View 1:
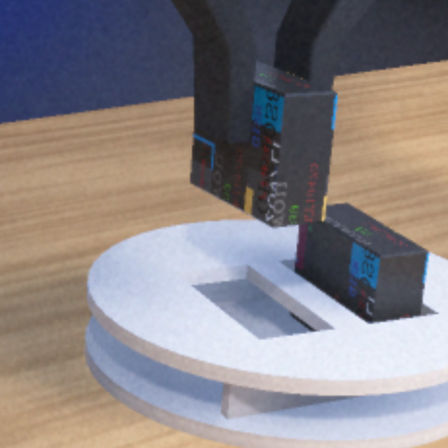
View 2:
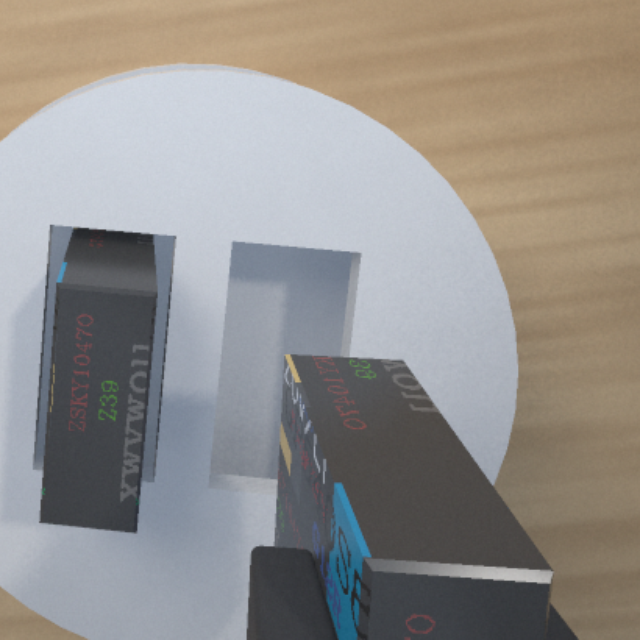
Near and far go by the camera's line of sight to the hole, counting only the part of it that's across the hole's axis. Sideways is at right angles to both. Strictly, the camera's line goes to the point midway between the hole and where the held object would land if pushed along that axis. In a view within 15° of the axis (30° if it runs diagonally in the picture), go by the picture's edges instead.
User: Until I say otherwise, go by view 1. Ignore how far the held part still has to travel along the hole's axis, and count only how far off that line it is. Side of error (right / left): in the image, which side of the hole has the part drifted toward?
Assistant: Left
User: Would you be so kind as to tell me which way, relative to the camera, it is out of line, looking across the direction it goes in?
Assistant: Away from the camera
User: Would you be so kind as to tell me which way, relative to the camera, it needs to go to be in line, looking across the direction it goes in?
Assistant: Toward the camera
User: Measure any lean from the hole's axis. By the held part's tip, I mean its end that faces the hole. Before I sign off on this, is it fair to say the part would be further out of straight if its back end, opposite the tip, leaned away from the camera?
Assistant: Yes
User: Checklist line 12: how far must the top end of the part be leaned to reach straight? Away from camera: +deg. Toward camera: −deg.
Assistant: -2°
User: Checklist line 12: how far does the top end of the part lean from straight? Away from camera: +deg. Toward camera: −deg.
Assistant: 2°
